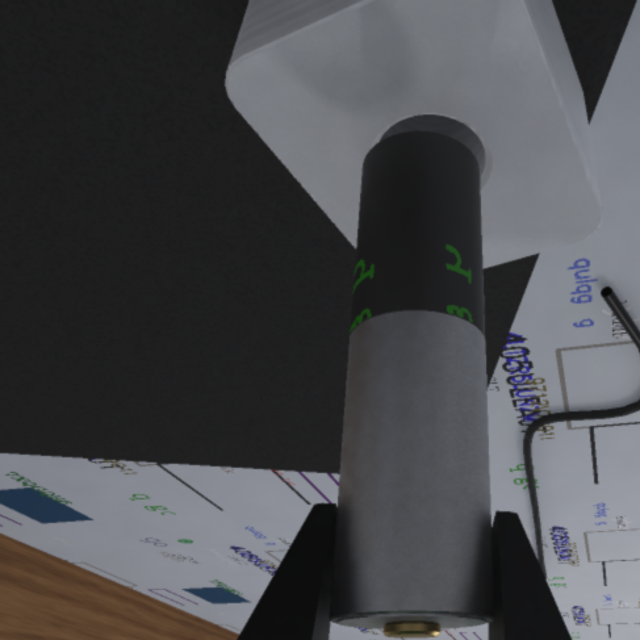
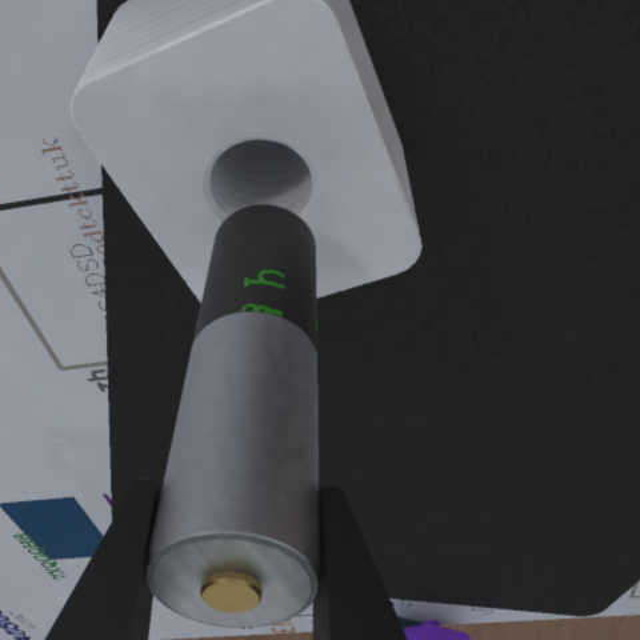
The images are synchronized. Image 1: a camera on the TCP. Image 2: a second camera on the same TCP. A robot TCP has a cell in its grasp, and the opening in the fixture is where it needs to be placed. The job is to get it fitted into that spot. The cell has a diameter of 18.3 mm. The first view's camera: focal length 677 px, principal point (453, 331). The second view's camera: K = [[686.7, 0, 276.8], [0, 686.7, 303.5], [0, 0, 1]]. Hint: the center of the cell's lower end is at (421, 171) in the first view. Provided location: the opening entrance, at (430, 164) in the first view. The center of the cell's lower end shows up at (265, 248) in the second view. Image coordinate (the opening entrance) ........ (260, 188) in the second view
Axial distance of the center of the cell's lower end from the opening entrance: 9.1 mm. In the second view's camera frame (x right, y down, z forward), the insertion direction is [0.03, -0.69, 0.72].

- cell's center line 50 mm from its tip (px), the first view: (414, 489)
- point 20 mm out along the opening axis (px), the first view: (427, 252)
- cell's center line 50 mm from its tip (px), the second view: (243, 471)
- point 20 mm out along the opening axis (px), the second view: (255, 259)
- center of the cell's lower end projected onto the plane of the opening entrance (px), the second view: (266, 218)
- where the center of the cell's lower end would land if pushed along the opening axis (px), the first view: (423, 133)
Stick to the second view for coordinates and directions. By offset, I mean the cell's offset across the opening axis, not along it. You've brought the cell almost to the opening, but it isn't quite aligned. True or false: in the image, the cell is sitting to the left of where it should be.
False
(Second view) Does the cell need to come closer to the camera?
Yes.
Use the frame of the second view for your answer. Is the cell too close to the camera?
No.
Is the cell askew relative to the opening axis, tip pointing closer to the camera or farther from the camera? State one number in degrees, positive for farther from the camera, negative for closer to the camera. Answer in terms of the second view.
6.3
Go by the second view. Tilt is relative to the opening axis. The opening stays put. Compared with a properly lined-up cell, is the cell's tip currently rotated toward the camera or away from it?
The tip is rotated 6.3° away from the camera.
